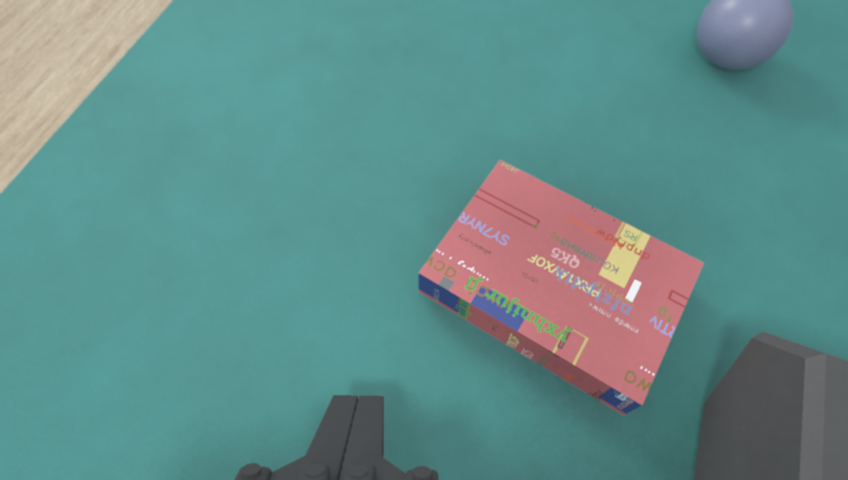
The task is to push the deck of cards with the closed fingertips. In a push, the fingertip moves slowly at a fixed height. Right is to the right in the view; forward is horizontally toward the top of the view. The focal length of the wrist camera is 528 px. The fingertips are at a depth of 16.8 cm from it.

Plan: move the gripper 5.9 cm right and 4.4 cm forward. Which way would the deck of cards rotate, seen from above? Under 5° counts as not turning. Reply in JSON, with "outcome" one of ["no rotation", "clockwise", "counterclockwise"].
{"outcome": "no rotation"}
